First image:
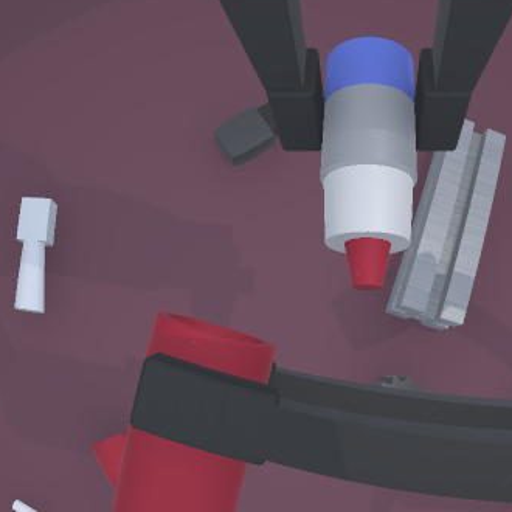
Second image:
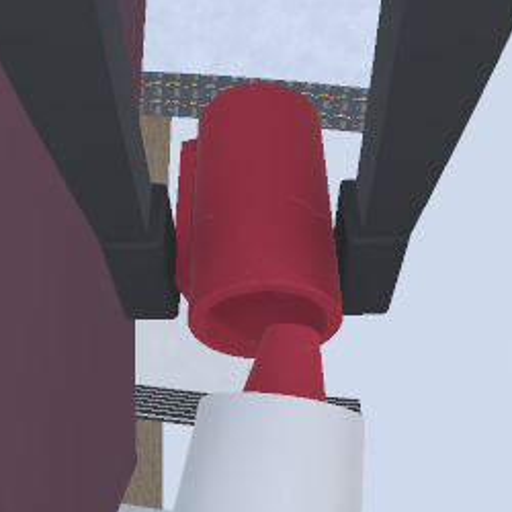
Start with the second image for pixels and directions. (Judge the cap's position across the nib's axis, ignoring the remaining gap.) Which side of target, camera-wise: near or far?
Far.

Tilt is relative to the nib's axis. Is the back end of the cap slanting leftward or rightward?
It slants leftward.

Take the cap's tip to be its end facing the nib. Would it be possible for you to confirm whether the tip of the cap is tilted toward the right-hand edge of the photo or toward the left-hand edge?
It is tilted toward the right-hand edge.

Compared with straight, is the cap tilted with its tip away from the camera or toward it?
It's tilted with its tip toward the camera.

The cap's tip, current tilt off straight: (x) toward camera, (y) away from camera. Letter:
x

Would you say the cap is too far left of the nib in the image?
Yes

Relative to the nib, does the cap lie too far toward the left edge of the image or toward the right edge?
It lies too far toward the left edge.
